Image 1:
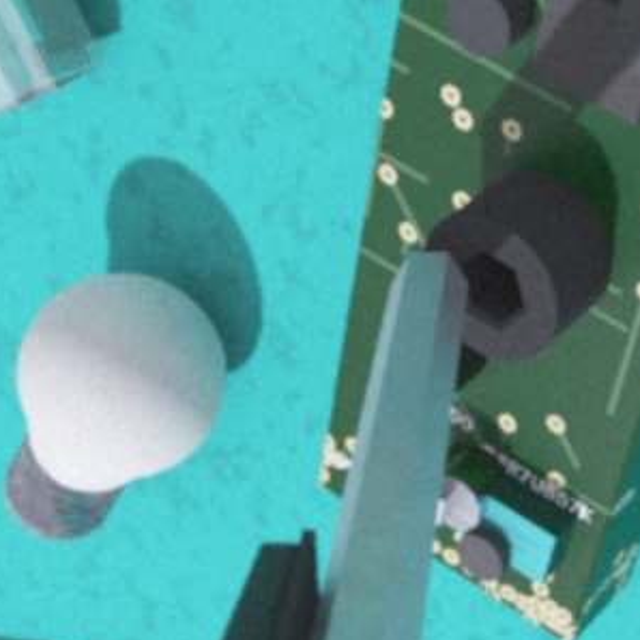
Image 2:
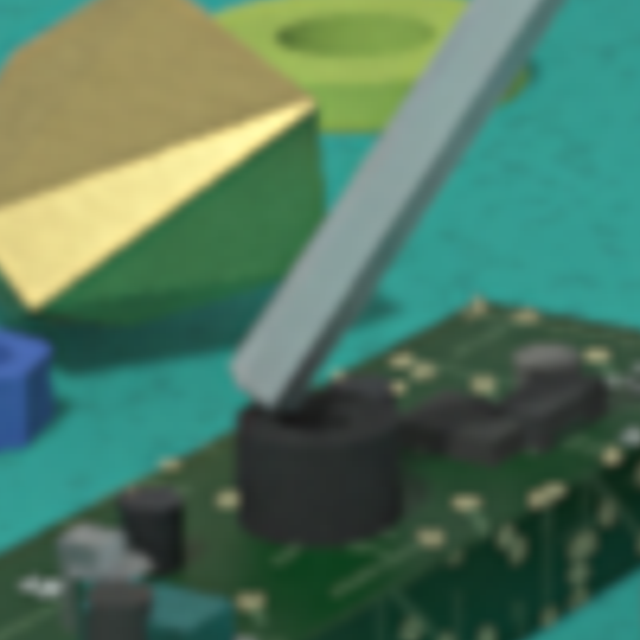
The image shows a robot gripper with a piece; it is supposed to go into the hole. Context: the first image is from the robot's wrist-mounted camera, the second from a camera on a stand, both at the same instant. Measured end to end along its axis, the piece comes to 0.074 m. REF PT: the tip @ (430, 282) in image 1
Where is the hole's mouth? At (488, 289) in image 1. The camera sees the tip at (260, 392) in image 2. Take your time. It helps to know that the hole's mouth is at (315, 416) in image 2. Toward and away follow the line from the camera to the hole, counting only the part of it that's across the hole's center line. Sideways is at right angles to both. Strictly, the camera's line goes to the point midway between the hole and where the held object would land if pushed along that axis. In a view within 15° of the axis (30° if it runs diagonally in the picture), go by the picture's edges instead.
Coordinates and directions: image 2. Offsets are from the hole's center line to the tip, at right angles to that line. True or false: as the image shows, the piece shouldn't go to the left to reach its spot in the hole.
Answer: True
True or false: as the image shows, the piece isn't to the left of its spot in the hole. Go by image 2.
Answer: False
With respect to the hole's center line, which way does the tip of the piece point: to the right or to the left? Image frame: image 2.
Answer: Left
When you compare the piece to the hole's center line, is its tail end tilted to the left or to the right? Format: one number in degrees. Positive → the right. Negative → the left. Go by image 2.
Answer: 33.6
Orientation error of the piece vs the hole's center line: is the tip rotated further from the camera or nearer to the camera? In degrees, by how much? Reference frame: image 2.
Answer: Further, 0.2 deg
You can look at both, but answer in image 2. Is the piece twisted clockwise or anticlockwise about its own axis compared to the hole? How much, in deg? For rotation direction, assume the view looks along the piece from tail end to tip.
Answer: Anticlockwise, 17.2 deg
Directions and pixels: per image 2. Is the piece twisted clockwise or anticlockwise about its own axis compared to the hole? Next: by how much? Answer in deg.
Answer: Anticlockwise, 17.2 deg
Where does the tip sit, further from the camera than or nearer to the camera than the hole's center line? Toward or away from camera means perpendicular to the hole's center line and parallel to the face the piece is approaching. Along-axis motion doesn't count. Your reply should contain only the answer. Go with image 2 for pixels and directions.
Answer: Further
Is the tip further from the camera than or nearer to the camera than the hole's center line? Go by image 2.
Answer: Further
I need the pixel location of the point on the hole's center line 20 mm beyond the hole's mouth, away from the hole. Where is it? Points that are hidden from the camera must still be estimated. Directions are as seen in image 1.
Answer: (329, 418)
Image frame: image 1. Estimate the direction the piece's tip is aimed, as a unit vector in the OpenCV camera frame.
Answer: [0.00, -0.44, 0.90]
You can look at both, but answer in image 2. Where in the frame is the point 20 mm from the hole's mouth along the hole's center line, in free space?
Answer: (307, 163)
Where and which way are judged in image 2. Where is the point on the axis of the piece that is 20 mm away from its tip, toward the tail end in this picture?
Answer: (401, 177)
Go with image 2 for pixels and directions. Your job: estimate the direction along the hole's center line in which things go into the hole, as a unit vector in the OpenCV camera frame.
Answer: [0.05, 0.96, 0.26]
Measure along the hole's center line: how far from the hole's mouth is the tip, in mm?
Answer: 1.5 mm
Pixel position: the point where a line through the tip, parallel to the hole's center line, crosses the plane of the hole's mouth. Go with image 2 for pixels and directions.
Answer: (261, 411)
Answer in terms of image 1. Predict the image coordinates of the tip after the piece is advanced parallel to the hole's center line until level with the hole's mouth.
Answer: (441, 273)
